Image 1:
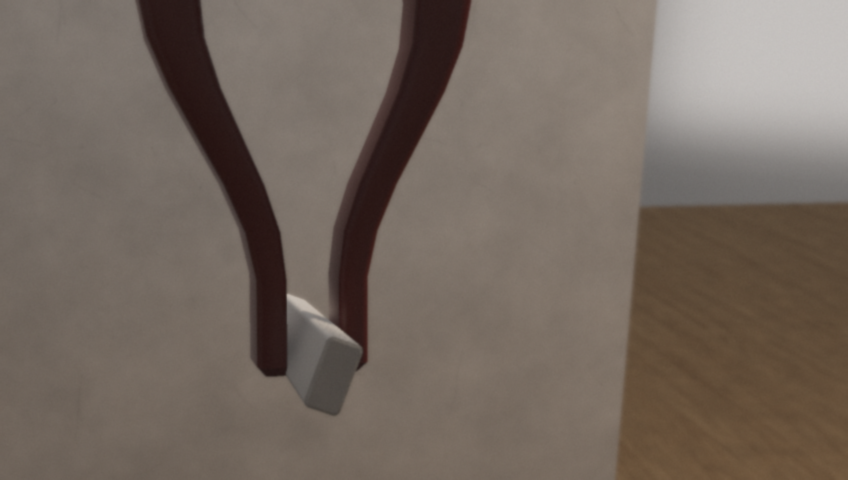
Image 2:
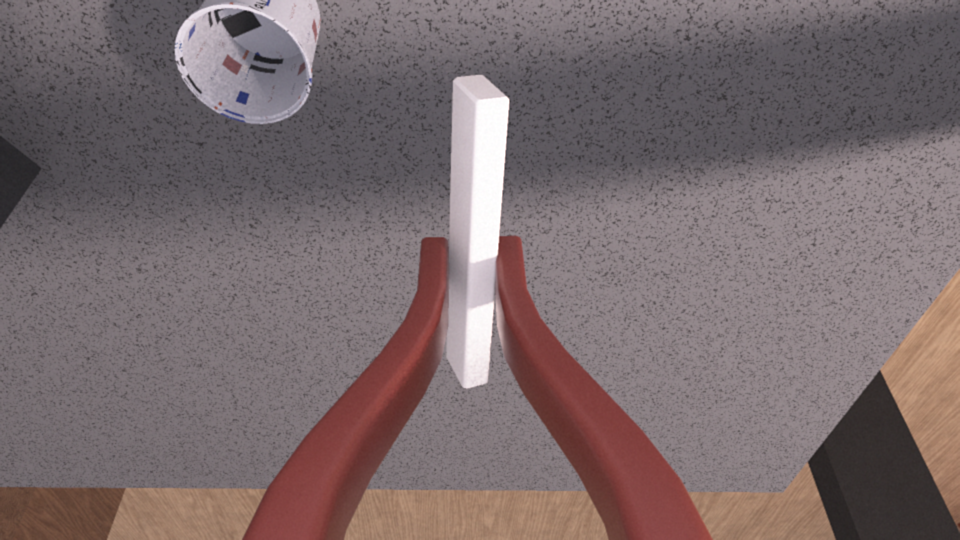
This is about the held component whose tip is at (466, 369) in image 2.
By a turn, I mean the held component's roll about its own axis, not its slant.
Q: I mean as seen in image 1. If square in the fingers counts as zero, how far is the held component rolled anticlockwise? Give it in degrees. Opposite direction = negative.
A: -22
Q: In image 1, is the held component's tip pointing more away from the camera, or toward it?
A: toward
